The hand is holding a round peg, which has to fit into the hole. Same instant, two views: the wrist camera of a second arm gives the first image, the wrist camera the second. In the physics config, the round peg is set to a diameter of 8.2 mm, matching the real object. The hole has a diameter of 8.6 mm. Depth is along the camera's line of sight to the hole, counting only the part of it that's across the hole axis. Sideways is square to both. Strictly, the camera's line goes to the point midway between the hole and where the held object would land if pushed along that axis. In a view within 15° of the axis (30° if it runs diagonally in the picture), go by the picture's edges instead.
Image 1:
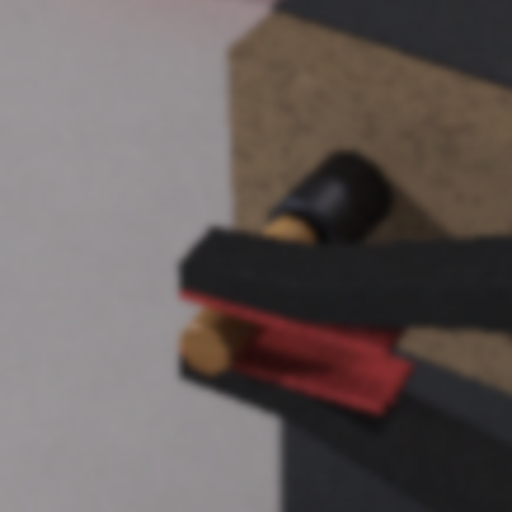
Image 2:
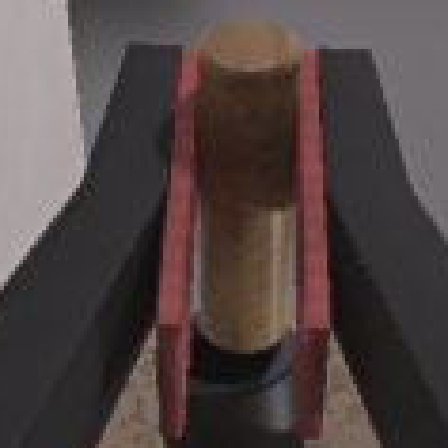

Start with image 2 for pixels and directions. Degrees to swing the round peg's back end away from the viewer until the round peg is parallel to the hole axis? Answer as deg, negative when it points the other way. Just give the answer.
+8.7
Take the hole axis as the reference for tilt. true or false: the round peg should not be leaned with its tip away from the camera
true
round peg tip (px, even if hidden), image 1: (293, 240)
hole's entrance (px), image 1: (303, 239)
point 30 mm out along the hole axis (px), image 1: (194, 348)
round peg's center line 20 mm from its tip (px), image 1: (237, 308)
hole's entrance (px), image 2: (226, 348)
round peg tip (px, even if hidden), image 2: (243, 322)
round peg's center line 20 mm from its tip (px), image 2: (246, 157)
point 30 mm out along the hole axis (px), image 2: (199, 66)
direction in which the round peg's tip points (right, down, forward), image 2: [-0.01, 0.80, 0.61]
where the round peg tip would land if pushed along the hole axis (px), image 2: (245, 347)
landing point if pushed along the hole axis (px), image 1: (303, 230)
